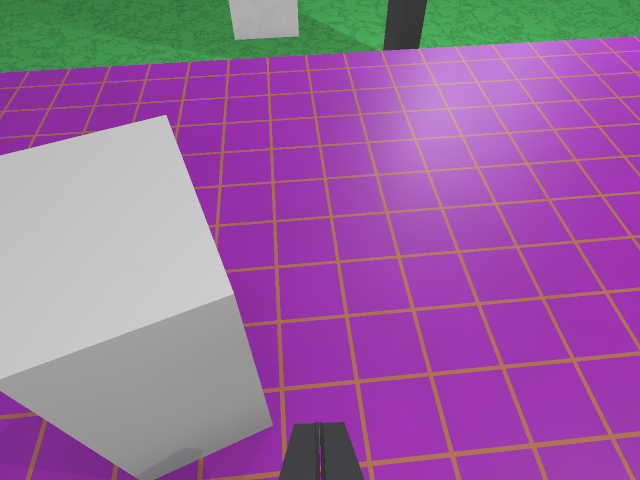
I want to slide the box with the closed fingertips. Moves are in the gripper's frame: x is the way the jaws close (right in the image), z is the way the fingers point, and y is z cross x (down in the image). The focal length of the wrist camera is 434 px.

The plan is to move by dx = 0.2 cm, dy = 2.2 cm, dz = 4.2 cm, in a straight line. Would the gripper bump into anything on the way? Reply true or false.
false

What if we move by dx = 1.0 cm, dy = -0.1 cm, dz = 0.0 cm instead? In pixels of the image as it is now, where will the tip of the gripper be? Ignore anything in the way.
[357, 434]

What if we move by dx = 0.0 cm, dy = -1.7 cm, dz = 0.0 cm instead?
[317, 377]

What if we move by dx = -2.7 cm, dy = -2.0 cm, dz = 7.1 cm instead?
[249, 296]

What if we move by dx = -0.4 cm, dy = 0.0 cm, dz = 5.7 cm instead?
[306, 353]

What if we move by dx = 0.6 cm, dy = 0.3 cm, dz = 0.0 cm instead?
[344, 450]

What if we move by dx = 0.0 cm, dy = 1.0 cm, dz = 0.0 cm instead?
[320, 472]

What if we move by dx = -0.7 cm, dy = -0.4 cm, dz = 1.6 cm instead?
[295, 395]
